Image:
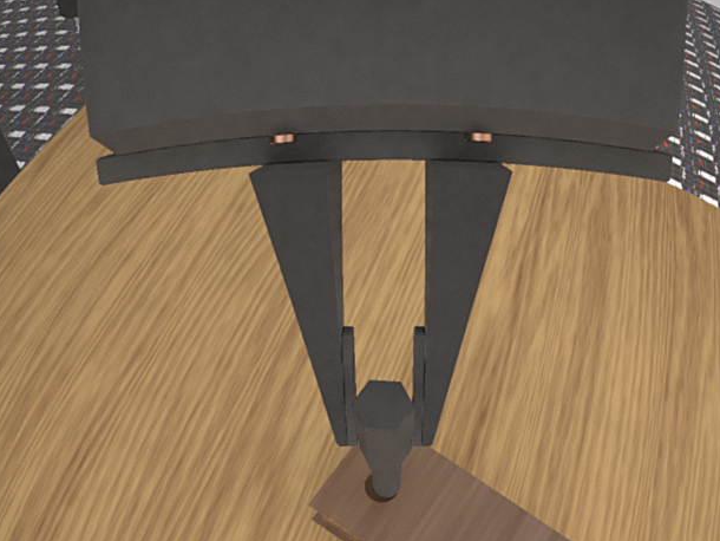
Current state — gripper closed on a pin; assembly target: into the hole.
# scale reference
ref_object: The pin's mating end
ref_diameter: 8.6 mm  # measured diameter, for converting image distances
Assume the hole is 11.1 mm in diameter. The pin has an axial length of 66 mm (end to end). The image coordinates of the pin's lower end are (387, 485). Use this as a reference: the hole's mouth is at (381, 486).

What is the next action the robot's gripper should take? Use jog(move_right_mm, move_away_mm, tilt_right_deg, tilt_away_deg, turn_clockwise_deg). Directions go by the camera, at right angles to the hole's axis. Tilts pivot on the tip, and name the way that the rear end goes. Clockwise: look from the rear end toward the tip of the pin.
jog(-1.6, -0.3, 4, 4, 0)

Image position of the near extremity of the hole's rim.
(377, 502)

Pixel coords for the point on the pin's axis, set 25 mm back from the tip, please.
(385, 462)

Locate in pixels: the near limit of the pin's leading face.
(384, 494)

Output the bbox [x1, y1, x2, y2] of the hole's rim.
[364, 469, 398, 502]

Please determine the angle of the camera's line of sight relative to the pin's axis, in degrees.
14.5 deg

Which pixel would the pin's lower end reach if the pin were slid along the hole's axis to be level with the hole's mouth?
(386, 486)

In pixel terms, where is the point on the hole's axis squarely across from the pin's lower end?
(381, 484)
